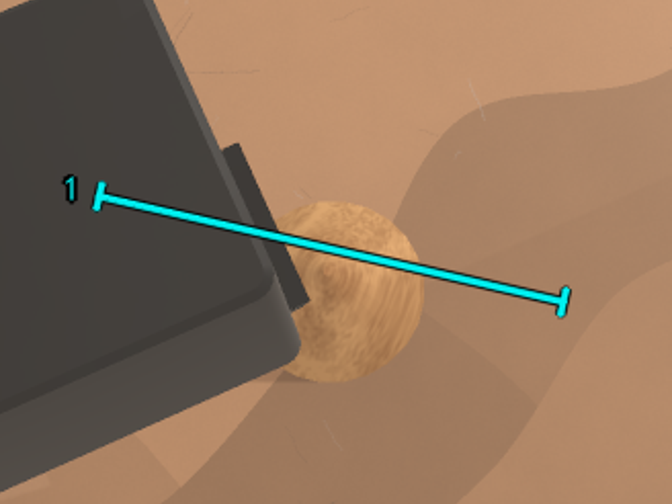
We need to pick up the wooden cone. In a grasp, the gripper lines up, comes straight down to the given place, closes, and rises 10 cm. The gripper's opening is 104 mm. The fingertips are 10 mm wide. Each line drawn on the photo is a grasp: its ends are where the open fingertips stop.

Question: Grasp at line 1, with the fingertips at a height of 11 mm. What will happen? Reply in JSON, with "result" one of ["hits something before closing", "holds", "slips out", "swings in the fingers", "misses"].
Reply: {"result": "slips out"}
